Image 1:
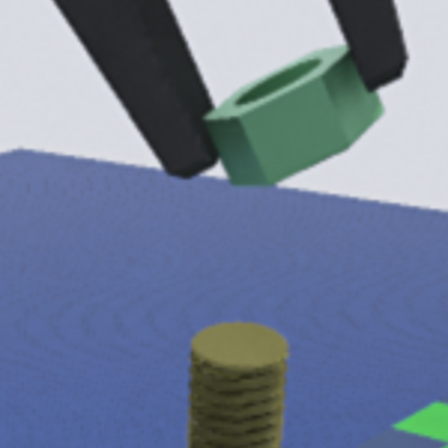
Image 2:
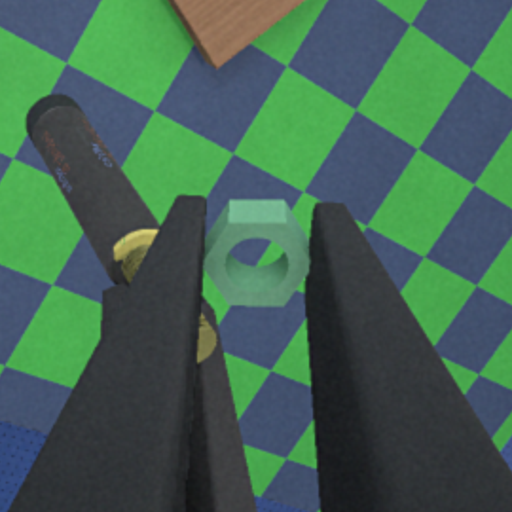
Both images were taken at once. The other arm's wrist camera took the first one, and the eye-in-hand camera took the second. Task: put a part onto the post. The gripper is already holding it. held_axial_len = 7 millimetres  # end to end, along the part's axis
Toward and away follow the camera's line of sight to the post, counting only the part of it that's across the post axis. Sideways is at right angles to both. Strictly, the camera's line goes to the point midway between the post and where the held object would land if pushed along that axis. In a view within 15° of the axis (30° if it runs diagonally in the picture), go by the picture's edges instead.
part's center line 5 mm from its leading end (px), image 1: (285, 100)
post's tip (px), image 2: (195, 347)
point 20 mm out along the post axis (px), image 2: (252, 438)
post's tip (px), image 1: (239, 342)
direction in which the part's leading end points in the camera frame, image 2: [0.11, -0.47, 0.88]
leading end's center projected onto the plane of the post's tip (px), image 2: (235, 215)
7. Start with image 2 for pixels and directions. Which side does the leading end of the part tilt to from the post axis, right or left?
right
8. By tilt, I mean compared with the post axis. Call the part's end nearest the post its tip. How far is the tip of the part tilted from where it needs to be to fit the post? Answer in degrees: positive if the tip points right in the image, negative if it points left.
+19°
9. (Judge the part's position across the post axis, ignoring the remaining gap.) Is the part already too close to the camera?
Yes
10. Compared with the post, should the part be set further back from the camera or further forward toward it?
Further back
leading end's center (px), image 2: (256, 240)
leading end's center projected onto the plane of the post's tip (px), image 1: (302, 220)
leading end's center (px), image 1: (307, 151)
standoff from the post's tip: 6.6 mm
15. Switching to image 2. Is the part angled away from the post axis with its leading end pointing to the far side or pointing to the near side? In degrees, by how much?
20° to the far side
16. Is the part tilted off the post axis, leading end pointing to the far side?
yes
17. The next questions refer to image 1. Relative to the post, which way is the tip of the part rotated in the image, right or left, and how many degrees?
Right, 27 degrees
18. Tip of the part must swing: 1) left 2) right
1
